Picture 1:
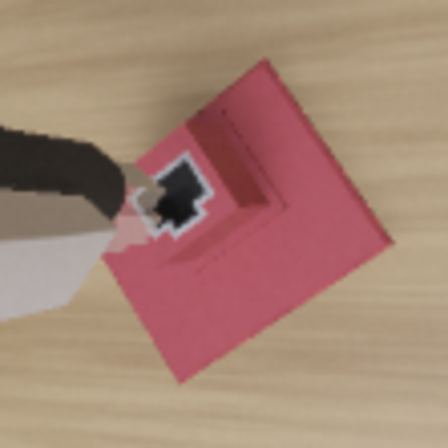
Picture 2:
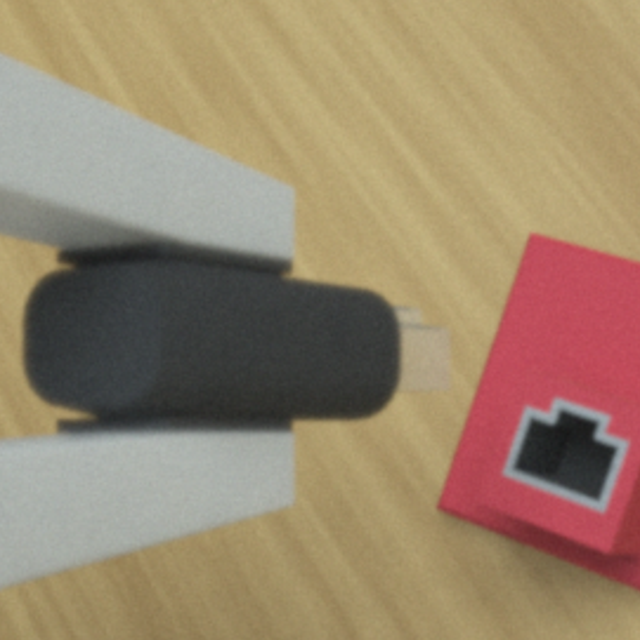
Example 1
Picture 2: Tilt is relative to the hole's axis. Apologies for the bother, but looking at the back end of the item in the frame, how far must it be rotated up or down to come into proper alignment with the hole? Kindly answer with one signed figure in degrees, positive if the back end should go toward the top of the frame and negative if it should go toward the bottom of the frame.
+4°

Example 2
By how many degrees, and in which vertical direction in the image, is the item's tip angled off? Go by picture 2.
4° up

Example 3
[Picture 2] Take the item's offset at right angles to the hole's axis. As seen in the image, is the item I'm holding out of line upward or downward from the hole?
upward

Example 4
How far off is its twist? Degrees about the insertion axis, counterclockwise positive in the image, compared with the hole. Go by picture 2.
+19

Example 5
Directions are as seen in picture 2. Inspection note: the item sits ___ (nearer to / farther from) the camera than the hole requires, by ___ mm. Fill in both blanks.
Farther from, 6.2 mm
